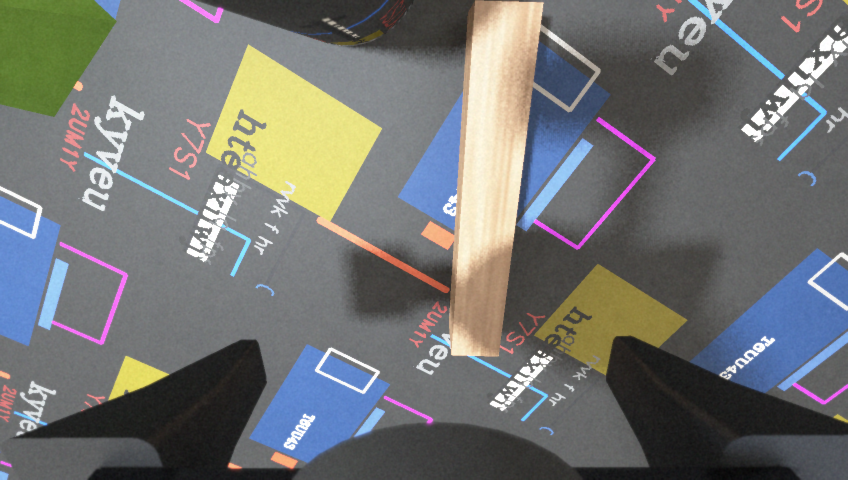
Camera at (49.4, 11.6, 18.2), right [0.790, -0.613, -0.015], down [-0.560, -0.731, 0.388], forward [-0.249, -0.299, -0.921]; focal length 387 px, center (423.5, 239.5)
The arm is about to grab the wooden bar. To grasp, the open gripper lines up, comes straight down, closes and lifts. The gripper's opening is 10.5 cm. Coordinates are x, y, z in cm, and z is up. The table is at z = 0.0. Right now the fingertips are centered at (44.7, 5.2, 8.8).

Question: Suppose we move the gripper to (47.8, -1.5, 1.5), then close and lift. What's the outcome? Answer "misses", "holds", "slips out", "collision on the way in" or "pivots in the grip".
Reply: collision on the way in
